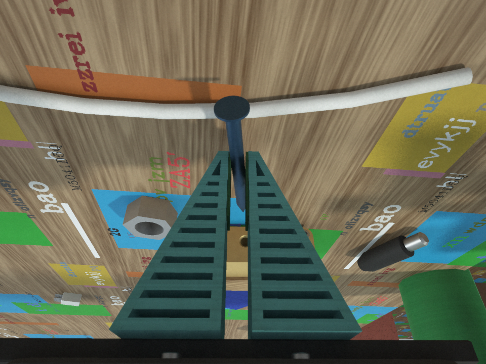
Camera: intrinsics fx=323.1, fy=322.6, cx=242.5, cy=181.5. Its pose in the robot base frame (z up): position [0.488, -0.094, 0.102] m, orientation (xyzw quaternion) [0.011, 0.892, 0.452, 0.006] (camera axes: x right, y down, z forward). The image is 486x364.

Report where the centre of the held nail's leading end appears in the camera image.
x=243, y=211
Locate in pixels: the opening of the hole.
x=245, y=241
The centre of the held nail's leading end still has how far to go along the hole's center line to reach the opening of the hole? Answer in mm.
41.1 mm
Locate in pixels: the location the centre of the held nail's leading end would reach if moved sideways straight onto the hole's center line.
x=247, y=206
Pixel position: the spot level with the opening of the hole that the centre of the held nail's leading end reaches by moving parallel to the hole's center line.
x=241, y=245
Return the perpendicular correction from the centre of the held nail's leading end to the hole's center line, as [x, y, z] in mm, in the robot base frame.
[-2.3, 0.1, -3.0]
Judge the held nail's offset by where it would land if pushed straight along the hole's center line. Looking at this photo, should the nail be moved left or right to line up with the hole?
It should be moved right.
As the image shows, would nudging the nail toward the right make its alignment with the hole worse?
No
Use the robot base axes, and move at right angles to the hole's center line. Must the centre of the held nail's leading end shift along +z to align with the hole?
No
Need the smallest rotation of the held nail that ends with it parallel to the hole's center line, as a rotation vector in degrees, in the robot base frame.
[0, 0, -4]
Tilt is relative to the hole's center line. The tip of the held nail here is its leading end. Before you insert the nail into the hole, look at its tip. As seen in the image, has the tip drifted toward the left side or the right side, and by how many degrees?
The right side, 4 degrees
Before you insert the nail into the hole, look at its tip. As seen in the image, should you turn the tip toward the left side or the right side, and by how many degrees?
The left side, 4 degrees
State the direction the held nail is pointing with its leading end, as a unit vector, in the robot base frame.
[-0.03, 1.00, 0.00]
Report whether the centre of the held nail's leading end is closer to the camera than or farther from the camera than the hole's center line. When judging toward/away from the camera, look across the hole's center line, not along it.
Closer
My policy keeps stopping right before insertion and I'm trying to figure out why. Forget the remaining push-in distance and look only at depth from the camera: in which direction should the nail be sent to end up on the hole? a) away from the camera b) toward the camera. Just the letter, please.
a
